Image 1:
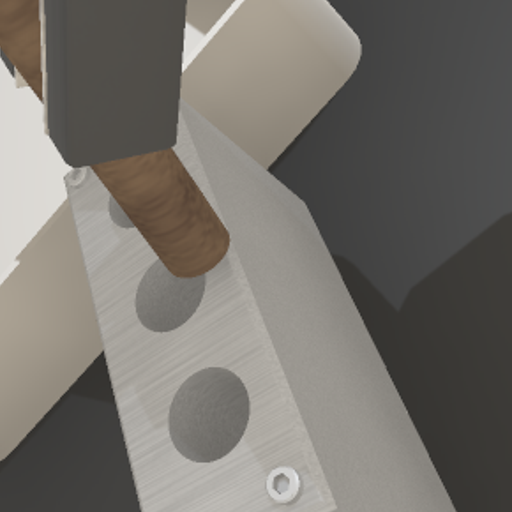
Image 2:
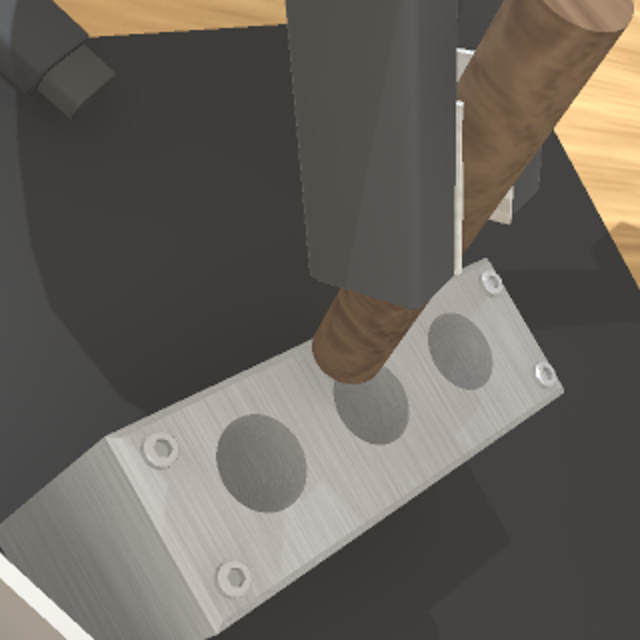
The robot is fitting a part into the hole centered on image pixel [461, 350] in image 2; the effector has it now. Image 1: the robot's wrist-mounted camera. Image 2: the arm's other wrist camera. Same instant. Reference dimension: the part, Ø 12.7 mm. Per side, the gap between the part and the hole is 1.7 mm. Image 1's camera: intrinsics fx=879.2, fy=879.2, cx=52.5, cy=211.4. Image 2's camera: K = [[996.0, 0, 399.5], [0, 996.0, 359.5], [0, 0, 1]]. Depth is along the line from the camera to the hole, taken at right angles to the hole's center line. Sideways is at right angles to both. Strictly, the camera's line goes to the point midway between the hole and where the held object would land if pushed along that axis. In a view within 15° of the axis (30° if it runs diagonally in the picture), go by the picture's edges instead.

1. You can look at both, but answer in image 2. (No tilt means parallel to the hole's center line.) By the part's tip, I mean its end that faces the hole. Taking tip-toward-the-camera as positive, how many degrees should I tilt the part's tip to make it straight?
10 degrees
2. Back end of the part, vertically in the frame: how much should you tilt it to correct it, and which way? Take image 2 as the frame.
12°, down
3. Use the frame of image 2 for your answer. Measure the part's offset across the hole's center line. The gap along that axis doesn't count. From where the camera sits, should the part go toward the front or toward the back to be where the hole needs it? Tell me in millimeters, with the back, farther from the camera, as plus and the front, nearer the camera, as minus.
+27 mm
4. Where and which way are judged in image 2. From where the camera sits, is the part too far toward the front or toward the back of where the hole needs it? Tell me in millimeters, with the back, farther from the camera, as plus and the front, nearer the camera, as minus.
-27 mm
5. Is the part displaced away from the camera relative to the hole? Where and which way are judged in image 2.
No
